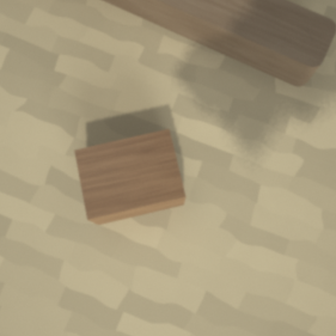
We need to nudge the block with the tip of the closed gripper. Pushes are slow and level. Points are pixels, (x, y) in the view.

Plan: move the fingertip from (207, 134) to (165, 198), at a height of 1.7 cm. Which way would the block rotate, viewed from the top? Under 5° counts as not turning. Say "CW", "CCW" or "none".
CW
